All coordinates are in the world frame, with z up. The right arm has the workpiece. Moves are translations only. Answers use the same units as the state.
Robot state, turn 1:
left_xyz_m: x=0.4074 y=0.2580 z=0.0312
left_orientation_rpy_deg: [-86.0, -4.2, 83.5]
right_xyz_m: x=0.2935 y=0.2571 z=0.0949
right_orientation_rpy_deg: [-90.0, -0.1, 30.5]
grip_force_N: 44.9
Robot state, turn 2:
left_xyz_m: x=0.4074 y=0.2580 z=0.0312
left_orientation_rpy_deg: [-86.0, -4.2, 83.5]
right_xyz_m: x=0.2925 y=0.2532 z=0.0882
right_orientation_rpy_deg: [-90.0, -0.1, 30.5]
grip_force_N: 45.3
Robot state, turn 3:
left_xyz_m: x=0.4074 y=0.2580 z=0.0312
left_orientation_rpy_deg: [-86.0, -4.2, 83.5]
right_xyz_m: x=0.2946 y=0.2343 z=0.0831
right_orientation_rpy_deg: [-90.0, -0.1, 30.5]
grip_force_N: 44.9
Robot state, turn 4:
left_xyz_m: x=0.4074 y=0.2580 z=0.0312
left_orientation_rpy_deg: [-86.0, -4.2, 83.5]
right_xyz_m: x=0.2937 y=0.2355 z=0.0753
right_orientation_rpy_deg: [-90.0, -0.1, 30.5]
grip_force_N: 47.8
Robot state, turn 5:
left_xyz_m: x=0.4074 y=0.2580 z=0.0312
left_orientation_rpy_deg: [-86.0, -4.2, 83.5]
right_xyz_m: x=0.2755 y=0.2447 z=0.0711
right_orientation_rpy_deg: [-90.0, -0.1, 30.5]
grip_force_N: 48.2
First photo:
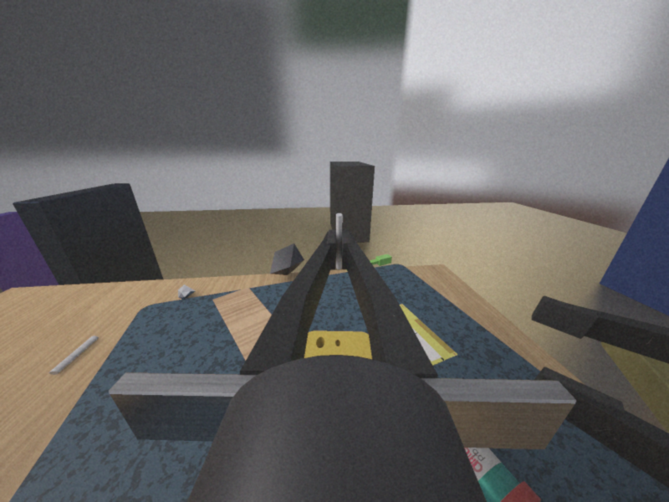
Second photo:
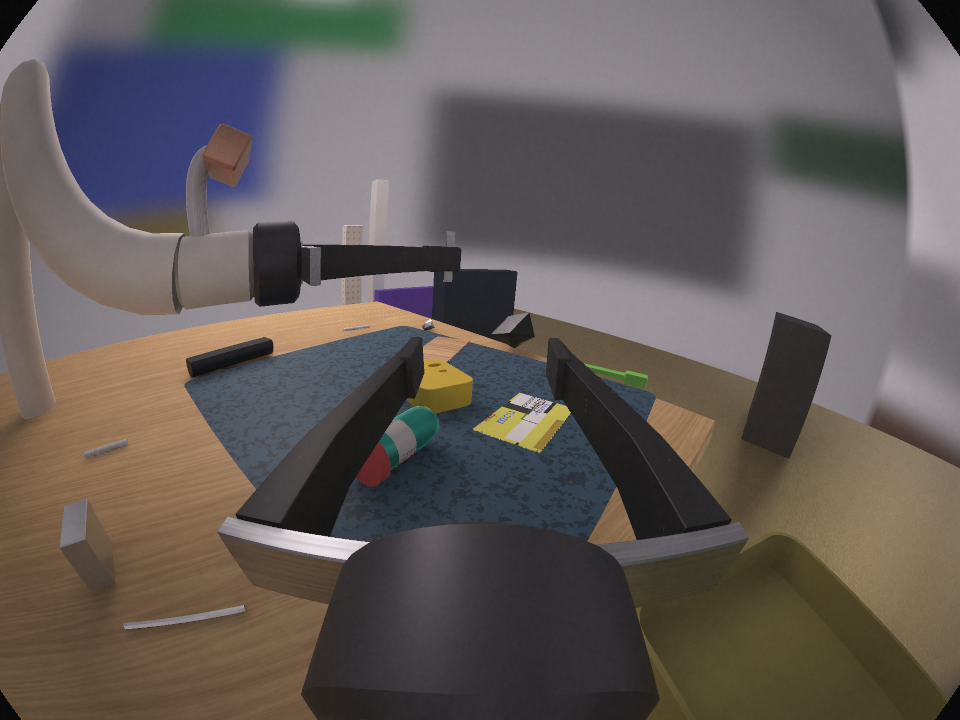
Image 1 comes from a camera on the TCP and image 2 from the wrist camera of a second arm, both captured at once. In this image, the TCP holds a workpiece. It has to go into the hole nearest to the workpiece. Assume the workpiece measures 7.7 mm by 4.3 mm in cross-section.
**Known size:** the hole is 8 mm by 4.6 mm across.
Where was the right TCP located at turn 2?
x=0.2925 y=0.2532 z=0.0882
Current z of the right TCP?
0.0711
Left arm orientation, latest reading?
[-86.0, -4.2, 83.5]
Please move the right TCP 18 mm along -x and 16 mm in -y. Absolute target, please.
x=0.2575 y=0.2287 z=0.0711
